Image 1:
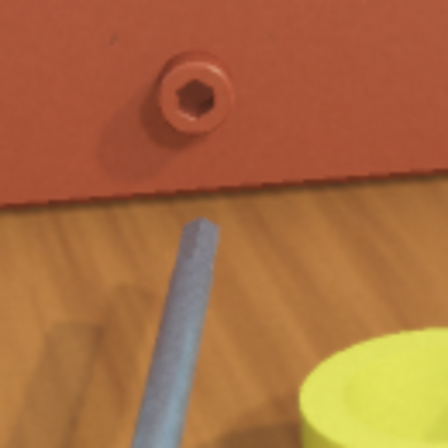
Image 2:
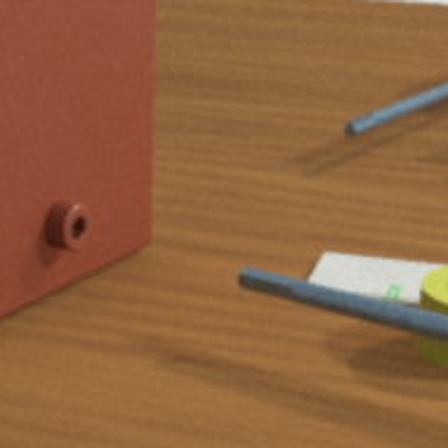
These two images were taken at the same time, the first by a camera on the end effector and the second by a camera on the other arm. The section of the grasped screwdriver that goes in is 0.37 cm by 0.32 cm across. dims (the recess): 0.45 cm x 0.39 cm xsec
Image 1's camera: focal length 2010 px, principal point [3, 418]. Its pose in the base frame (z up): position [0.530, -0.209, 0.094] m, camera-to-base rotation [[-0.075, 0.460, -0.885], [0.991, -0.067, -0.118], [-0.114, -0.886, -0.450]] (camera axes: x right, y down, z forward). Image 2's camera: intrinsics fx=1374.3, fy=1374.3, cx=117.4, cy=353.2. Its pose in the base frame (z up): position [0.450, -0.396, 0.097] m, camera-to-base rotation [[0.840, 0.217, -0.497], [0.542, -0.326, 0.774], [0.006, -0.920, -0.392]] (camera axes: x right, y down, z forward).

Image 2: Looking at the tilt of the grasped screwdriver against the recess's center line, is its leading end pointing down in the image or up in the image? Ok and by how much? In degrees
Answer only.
Up, 1.8 deg
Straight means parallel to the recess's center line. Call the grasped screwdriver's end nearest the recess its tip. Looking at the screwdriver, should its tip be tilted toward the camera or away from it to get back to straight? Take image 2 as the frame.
toward
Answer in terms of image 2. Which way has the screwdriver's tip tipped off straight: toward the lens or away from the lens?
Away from the lens, by 5.1°.
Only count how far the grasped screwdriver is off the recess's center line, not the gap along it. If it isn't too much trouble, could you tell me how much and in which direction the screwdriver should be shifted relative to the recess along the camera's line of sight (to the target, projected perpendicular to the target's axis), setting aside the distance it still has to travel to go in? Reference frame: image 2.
1.0 mm toward the camera
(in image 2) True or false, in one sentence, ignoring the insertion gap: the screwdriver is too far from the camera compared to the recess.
True, it is too far from the camera.
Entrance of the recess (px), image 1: [195, 100]
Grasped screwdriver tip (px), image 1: [201, 234]
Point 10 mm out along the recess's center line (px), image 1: [196, 131]
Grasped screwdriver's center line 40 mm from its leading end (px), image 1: [158, 435]
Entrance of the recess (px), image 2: [78, 228]
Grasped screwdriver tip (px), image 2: [243, 277]
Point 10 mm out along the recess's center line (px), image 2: [128, 238]
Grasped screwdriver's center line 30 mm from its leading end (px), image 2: [413, 320]
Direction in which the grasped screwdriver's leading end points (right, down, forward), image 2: [-0.79, -0.24, 0.57]
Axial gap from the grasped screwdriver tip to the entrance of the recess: 31.7 mm
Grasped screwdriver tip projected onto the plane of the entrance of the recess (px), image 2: [79, 242]
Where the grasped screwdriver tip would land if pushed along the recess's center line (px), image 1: [197, 122]
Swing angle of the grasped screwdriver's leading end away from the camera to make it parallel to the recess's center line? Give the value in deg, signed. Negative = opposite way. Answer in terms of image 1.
0.0
